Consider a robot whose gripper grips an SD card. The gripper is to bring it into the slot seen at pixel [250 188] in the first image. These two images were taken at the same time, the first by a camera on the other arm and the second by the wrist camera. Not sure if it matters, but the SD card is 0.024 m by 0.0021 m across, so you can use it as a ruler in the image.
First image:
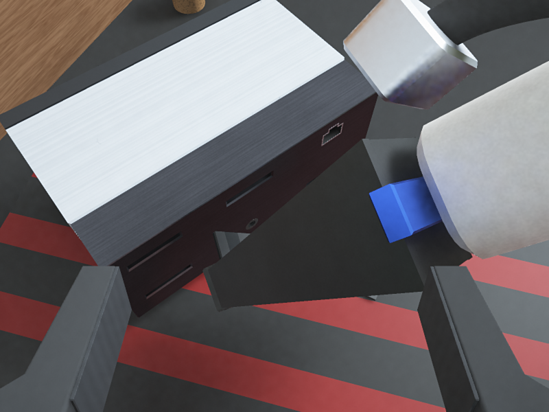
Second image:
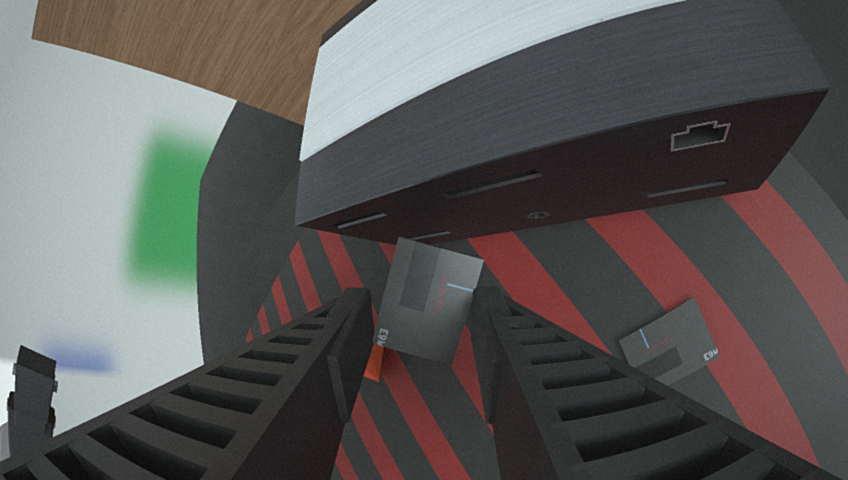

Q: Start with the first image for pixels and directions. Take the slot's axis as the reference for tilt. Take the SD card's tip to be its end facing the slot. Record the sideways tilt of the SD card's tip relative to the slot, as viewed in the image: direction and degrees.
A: Right, 21°

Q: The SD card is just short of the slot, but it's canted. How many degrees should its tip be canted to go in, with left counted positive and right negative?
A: +21°

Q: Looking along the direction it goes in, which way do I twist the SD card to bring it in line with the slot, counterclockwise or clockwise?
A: Twist it 37° counterclockwise.

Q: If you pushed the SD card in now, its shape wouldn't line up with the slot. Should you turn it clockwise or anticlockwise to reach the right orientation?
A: Turn it anticlockwise.

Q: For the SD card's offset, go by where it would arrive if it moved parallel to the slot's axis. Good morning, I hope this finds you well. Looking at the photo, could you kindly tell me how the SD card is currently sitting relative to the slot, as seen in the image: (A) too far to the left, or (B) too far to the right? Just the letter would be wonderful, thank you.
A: A

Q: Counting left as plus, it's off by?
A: 18.1 mm
